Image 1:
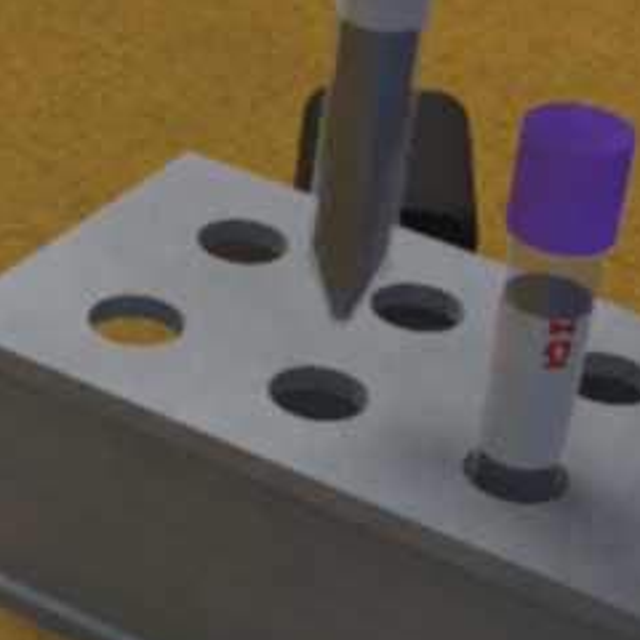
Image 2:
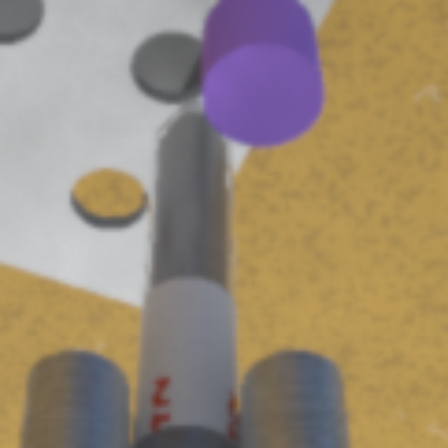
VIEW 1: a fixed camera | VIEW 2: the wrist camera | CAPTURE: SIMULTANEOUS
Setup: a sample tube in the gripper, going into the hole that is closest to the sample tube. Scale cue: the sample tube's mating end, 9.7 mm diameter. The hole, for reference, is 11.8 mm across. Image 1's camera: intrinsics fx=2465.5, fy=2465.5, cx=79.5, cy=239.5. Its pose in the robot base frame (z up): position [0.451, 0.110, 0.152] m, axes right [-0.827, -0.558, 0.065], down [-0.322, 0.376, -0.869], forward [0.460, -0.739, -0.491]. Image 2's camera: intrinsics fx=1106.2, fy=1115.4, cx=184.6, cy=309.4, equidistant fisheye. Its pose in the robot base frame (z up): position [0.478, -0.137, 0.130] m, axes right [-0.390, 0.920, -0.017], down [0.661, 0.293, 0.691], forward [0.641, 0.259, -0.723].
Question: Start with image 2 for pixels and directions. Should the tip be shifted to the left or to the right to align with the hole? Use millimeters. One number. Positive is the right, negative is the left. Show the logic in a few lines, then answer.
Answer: Tip at [193, 106], hole at [172, 68]
Gap along the axis ≈ 11.6 mm
Pushed straight in, it lands at [193, 60]
Its miss has a component of 20.8 px to the right
Scale that way ≈ 7.27 px/mm
Offset = 20.8 / 7.27 = 2.9 mm
=> -2.9
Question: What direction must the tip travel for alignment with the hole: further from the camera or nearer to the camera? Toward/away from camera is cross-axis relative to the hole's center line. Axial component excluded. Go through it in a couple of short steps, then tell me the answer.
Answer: Image 2: tip at [193, 106], hole at [172, 68]
Image 1: tip at [339, 321], hole at [318, 393]
Let g be the gap along the axis, d the offset away from image 2's camera, and s the offset to the right in image 2
s ≈ 2.9 mm
In image 2 it looks 4.7 mm out along the axis: 0.52 g + 0.85 d - 0.02 s = 4.7
In image 1 it looks 8.2 mm out along the axis: 0.84 g + 0.04 d - 0.53 s = 8.2
Solving: g = 11.7 mm, d = -1.5 mm
=> further
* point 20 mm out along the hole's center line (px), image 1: [338, 243]
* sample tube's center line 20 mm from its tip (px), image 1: [361, 164]
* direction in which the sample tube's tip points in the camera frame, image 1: [-0.07, 0.87, 0.49]
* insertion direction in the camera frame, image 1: [-0.07, 0.87, 0.49]
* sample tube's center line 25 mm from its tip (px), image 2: [190, 231]
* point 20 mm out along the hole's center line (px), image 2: [168, 153]
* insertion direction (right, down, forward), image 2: [0.02, -0.69, 0.72]
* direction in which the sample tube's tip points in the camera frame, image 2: [0.02, -0.69, 0.72]
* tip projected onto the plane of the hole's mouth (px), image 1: [327, 408]
